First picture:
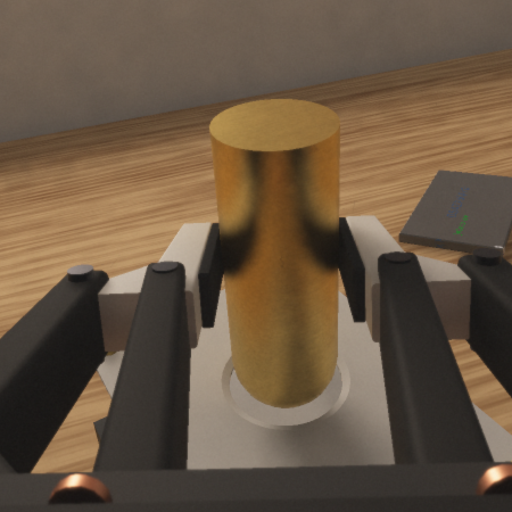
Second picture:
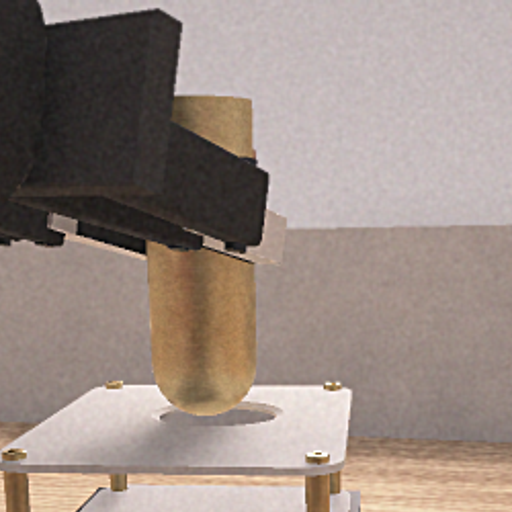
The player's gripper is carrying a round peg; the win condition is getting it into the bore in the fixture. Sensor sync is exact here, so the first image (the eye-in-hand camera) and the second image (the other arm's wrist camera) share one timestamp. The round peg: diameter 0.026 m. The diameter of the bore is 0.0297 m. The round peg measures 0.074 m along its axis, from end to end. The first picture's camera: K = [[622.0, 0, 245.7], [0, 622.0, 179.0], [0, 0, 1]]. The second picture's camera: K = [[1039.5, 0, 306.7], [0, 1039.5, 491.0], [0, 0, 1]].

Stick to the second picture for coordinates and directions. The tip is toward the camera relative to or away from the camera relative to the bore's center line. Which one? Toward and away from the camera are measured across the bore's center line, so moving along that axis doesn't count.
toward

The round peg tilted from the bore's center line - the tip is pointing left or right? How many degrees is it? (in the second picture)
right, 0.2 deg

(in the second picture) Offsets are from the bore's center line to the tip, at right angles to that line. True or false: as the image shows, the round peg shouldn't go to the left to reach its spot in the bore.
True

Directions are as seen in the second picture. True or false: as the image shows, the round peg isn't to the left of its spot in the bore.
False
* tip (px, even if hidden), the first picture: (285, 389)
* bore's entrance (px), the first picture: (285, 377)
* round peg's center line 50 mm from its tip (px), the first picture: (278, 224)
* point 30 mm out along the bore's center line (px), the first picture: (281, 285)
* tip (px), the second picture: (206, 414)
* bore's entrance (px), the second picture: (218, 412)
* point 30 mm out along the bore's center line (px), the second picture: (215, 293)
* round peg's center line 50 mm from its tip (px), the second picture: (199, 208)
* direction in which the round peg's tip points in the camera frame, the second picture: [0.00, 0.96, 0.27]
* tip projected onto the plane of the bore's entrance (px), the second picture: (206, 415)
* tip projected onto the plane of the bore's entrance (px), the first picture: (286, 390)
